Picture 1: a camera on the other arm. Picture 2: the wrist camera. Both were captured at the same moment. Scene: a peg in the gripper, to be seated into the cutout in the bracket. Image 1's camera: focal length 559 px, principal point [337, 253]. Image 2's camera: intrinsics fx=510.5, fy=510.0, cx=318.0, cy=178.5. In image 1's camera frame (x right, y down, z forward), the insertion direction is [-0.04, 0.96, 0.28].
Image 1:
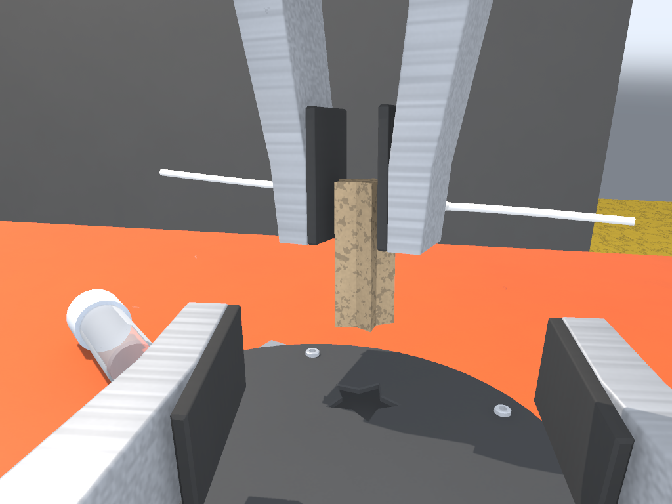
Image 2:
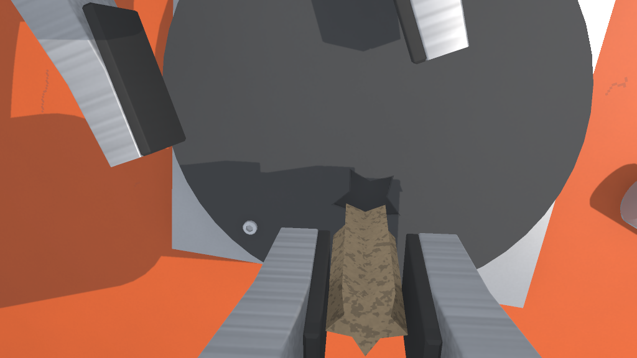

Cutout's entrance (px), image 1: [362, 399]
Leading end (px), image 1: [362, 321]
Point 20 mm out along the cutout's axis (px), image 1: [366, 331]
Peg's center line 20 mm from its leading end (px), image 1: [362, 244]
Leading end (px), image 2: [364, 227]
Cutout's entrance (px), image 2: [367, 200]
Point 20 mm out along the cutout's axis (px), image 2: [363, 230]
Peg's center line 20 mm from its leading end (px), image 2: [365, 273]
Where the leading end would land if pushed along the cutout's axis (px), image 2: [369, 192]
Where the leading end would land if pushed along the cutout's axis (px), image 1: [357, 402]

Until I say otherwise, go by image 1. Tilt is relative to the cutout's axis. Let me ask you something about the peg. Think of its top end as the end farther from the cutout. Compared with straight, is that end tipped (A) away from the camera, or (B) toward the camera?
A

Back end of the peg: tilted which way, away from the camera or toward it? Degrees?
Away from the camera, 4°

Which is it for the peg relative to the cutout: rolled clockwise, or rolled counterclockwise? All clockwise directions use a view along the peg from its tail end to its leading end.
Counterclockwise

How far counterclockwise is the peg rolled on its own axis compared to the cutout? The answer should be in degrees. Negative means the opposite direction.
+6

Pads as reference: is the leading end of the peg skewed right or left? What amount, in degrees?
0 deg

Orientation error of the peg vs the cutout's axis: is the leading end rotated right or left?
Right

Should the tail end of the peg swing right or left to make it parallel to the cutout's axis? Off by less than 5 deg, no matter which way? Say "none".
none

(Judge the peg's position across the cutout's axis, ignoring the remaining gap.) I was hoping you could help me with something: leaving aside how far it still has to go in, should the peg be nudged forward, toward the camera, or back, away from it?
back

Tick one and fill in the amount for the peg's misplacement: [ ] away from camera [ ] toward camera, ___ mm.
Toward camera, 2 mm

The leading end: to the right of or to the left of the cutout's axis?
Left

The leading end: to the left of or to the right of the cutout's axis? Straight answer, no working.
Left

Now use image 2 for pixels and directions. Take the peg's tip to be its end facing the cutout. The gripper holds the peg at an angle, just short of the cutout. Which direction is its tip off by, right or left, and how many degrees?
Left, 4 degrees

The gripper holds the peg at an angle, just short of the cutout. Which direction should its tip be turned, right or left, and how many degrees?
Right, 4 degrees

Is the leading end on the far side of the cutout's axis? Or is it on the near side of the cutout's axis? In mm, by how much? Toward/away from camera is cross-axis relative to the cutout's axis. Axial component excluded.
2 mm to the near side

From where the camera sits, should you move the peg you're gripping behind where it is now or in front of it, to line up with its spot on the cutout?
Behind
